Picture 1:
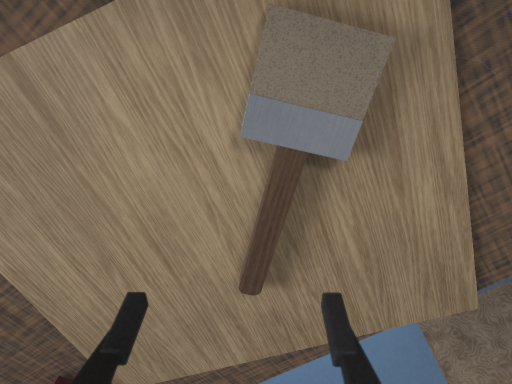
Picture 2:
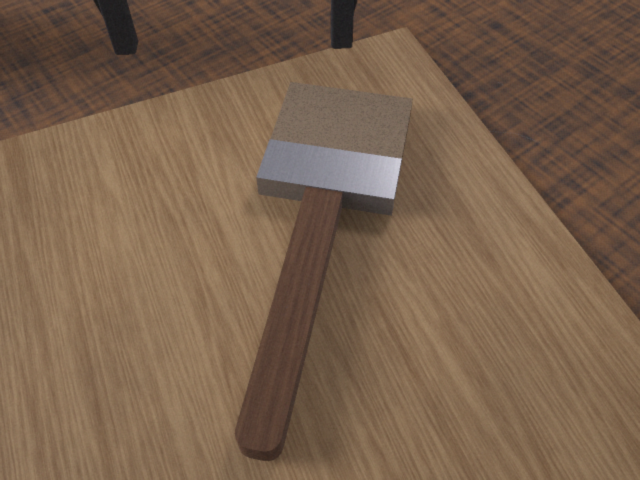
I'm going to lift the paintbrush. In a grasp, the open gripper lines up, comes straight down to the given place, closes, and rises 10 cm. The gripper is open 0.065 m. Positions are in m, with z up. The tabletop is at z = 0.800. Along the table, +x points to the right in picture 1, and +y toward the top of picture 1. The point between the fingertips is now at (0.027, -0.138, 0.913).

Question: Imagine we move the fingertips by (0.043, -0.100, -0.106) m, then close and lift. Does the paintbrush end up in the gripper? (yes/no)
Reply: no

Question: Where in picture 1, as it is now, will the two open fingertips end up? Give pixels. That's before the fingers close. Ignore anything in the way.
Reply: (260, 286) and (341, 287)

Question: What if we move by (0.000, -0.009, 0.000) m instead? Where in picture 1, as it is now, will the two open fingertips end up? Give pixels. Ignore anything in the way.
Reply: (151, 314) and (319, 315)

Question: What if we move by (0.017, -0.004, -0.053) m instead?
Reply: (211, 225) and (336, 225)

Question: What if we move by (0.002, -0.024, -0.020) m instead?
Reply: (172, 302) and (313, 302)

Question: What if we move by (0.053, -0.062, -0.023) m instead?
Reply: (279, 350) and (403, 351)
